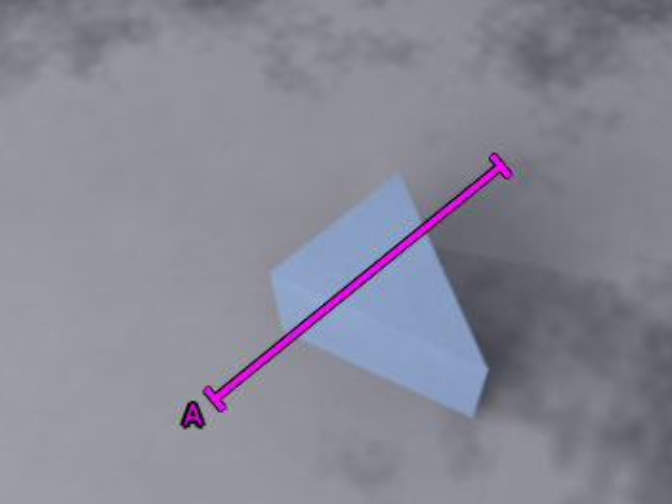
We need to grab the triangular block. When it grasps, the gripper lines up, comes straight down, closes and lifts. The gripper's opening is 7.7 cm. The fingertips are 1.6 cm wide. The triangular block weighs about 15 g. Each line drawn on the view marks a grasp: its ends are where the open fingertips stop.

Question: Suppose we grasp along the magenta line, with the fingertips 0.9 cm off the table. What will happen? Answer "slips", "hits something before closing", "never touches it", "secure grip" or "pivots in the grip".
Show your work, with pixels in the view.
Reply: Open fingertips: [214, 399] and [500, 166]
Way in: clear.
The fingers overlap it by 1.8 cm from their tips.
Width at the pads: 3.1 cm
Once gripped, the pads press on it head-on.
Weight: about 15 g
Center of mass: [383, 298], 0.9 cm horizontally from the middle of where it's gripped
The pads can hold that.
Answer: secure grip
